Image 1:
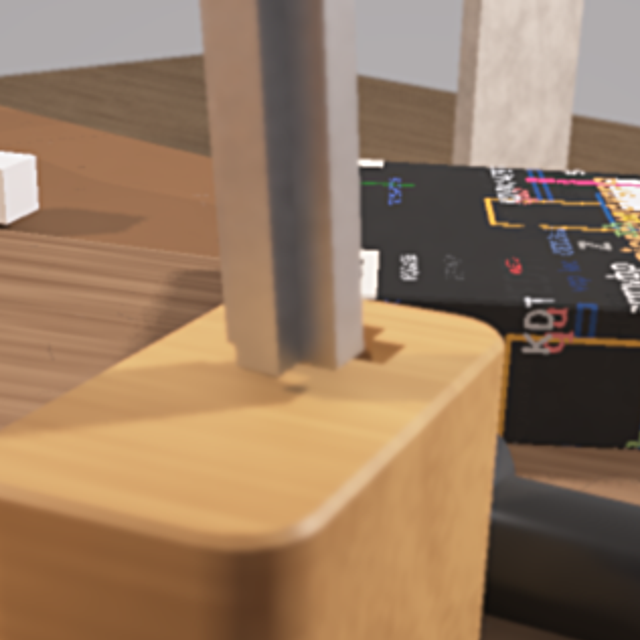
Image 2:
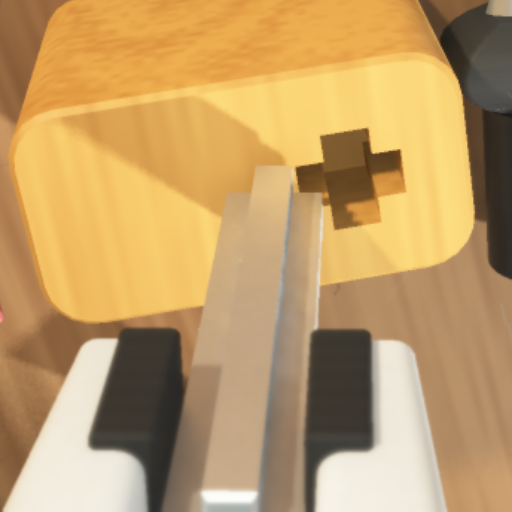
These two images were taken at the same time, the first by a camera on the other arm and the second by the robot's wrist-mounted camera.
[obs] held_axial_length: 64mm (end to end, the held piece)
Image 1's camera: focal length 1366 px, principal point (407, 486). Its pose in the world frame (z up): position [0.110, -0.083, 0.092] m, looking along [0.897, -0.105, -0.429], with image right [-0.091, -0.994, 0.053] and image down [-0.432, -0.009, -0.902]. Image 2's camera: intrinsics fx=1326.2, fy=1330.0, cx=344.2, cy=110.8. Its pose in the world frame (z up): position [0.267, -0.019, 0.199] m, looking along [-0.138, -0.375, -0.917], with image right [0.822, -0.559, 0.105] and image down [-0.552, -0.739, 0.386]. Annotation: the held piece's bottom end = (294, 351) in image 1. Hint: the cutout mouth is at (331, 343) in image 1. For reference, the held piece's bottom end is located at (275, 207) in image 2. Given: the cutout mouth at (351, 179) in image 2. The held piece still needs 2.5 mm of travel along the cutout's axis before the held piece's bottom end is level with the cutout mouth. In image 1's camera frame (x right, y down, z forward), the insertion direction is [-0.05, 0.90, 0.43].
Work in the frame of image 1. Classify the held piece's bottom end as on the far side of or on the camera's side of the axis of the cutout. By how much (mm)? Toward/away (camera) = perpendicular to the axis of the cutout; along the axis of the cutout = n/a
Camera's side, 9.6 mm

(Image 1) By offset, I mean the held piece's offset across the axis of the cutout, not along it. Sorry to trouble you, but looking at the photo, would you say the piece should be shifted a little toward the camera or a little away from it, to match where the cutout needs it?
away

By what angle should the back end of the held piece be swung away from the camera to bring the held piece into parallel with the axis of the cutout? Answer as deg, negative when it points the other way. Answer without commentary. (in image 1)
5.4

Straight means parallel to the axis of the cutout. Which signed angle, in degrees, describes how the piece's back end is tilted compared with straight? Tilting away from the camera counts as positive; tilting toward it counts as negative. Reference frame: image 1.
-5.4°

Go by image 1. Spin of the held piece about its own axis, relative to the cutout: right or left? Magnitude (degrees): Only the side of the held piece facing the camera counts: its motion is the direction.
Left, 7.7°

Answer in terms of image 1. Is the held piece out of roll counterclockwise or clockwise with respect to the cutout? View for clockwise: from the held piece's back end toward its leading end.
Clockwise

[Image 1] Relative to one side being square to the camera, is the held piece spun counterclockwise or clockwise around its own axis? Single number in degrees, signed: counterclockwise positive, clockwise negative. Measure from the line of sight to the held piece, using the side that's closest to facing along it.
-34.5

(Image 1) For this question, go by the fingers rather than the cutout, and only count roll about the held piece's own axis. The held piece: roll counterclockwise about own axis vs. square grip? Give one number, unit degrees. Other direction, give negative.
0.0

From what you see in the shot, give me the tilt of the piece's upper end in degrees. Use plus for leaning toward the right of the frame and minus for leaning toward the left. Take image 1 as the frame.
-3.7°
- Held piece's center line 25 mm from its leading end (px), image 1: (280, 78)
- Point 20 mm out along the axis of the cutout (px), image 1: (337, 140)
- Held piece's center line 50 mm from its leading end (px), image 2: (244, 451)
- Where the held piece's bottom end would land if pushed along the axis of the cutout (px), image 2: (274, 198)
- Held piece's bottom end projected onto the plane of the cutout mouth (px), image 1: (294, 376)
